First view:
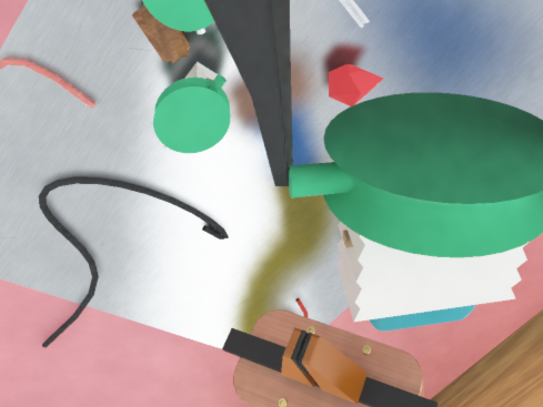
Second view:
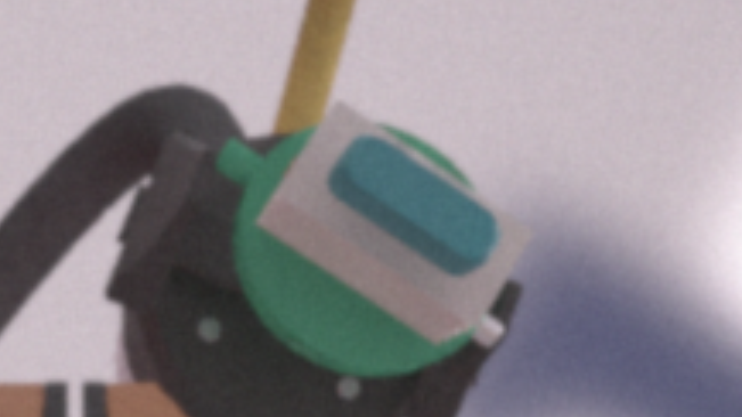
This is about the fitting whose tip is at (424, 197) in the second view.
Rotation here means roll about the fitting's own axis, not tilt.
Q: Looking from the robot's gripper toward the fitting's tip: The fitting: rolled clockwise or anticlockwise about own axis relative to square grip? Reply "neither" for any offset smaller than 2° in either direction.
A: anticlockwise

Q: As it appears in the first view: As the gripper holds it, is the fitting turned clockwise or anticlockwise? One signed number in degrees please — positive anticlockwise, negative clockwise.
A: 12

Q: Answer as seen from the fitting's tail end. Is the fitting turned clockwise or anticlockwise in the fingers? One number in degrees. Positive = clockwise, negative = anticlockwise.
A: -12

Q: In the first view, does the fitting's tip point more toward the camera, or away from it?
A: away
